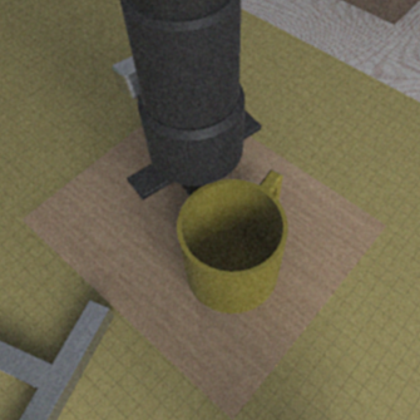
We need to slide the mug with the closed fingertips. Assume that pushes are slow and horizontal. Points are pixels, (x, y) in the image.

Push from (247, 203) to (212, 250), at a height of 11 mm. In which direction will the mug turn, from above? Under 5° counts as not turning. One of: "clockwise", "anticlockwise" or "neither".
anticlockwise
